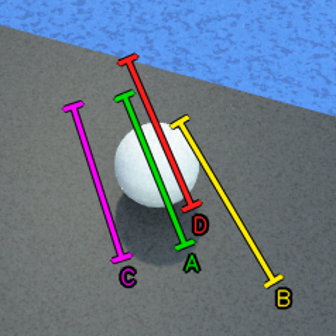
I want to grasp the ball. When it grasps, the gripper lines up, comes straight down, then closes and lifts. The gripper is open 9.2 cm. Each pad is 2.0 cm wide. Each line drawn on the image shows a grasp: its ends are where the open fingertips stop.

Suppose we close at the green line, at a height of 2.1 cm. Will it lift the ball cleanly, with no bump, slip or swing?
Yes
